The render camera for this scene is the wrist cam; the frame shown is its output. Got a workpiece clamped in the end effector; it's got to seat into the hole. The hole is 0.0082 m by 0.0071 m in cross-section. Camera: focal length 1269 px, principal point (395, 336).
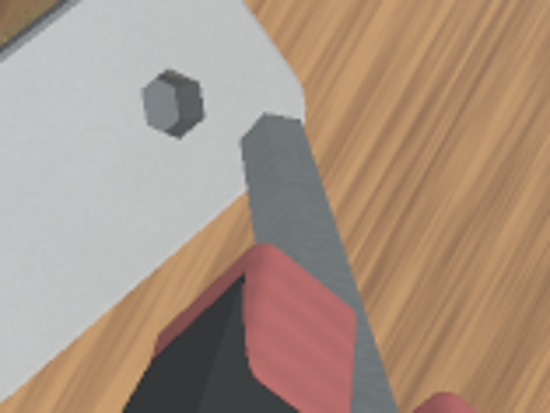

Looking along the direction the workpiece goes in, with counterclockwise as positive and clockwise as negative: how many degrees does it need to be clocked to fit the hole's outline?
-13.2°
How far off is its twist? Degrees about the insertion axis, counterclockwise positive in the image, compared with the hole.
+13.2
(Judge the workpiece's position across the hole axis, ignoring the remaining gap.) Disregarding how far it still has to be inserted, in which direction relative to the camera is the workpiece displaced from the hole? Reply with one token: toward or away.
away
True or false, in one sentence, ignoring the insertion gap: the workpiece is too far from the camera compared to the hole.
True, it is too far from the camera.
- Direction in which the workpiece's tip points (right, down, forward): [-0.15, -0.40, 0.90]
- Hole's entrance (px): (173, 103)
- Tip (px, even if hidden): (276, 146)
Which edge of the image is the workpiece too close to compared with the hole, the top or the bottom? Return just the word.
bottom
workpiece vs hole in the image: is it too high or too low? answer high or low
low
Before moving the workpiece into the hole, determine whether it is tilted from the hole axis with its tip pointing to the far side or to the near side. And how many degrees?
20.4 deg to the far side
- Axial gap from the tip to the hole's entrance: 18.4 mm
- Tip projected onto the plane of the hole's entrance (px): (214, 147)
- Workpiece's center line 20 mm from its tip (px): (290, 204)
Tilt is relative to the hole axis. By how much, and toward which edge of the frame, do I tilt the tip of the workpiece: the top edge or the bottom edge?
14.3° toward the bottom edge
